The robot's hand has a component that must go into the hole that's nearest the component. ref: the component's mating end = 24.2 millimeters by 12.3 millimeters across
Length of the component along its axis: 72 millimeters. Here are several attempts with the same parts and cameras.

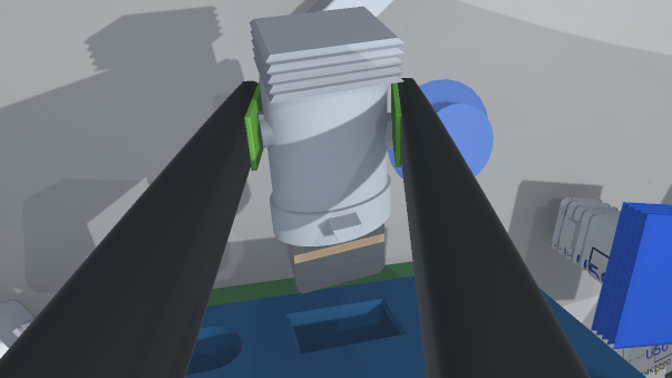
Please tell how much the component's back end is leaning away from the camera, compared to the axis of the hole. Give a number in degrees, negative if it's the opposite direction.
-16
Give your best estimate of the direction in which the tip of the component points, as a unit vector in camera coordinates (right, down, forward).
[0.01, 0.90, 0.44]
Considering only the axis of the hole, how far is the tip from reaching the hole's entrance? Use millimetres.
13.1 mm

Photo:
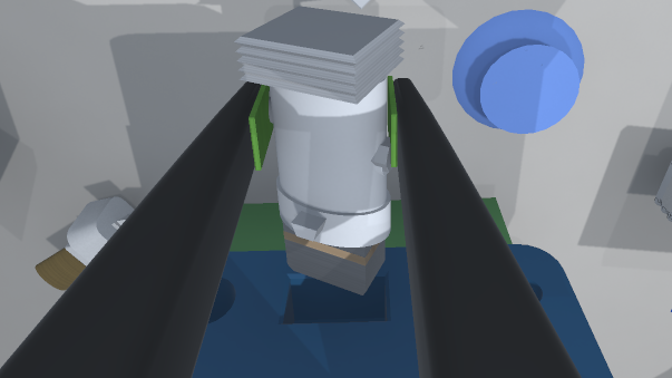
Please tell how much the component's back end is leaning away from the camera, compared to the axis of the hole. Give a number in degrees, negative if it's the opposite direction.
0
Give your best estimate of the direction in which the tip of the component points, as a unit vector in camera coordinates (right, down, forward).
[0.01, 0.90, 0.44]
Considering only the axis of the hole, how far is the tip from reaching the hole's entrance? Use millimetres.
4.0 mm

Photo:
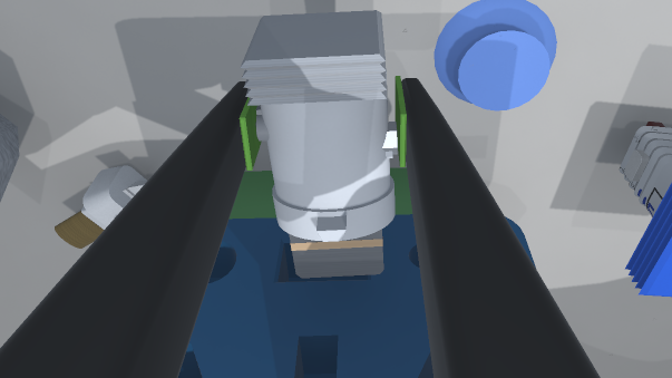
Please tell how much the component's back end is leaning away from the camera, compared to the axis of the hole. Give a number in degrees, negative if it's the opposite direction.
1
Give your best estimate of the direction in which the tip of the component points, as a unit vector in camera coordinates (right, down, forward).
[0.04, 0.86, 0.51]
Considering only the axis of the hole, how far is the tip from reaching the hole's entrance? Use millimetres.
10.8 mm

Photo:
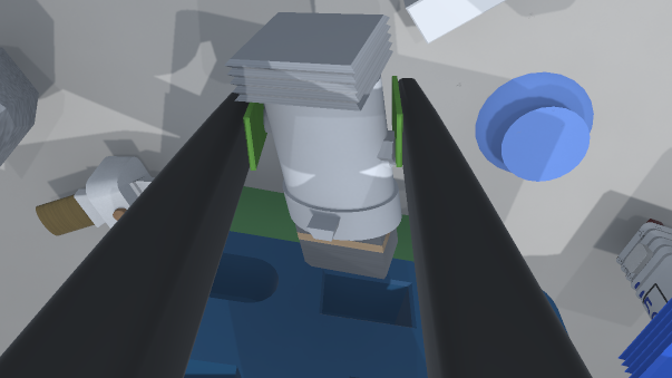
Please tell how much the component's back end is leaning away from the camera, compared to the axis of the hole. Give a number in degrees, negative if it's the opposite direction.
-10
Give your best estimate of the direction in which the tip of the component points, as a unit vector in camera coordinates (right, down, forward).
[0.11, 0.84, 0.53]
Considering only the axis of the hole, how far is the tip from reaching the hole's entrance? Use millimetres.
15.8 mm

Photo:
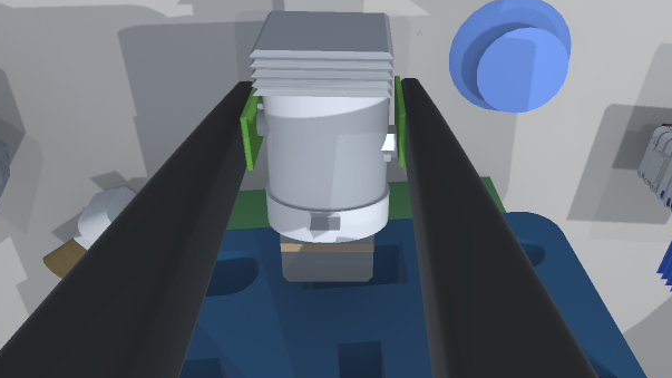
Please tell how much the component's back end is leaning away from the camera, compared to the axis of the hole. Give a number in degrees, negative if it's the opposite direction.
-2
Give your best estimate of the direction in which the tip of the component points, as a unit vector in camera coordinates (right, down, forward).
[-0.03, 0.88, 0.47]
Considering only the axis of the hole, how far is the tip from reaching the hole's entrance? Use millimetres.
2.8 mm

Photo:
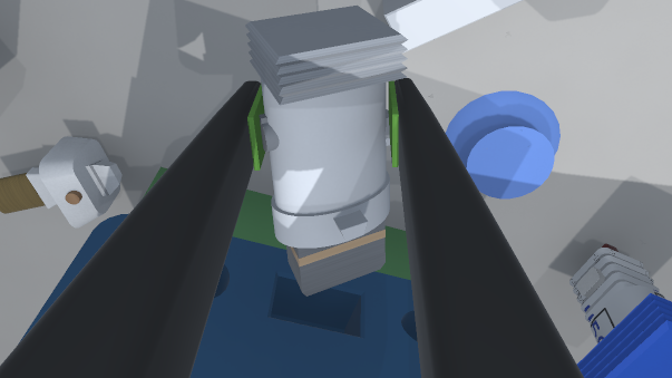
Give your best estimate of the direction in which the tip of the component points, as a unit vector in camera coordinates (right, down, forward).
[0.01, 0.90, 0.44]
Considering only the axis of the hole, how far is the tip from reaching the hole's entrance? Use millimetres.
19.0 mm

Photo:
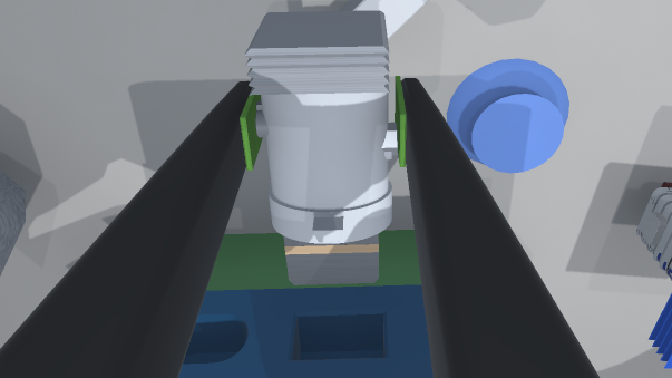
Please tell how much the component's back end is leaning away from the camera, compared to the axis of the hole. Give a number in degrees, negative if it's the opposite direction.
0
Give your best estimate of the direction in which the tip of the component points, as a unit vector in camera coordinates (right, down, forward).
[0.01, 0.90, 0.44]
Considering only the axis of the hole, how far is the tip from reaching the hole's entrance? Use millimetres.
26.4 mm

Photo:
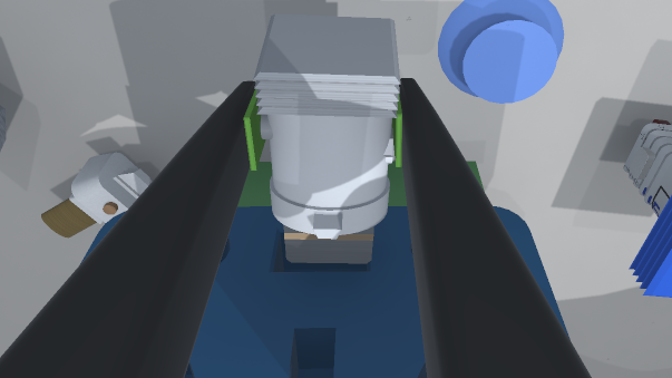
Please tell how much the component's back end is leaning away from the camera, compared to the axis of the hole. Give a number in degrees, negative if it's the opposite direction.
-6
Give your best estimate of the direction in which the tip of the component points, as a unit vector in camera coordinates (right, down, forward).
[-0.06, 0.80, 0.60]
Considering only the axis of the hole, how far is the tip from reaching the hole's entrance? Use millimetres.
2.4 mm
